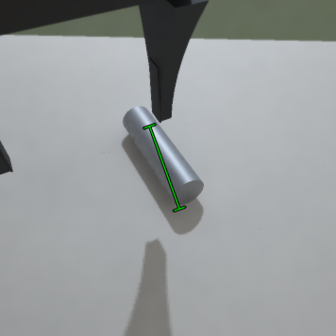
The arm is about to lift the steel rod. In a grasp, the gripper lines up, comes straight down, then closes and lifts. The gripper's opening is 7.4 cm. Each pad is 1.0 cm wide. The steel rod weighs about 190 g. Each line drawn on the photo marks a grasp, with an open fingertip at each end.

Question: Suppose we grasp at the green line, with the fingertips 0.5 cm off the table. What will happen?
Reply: A finger hits the steel rod on the way in.
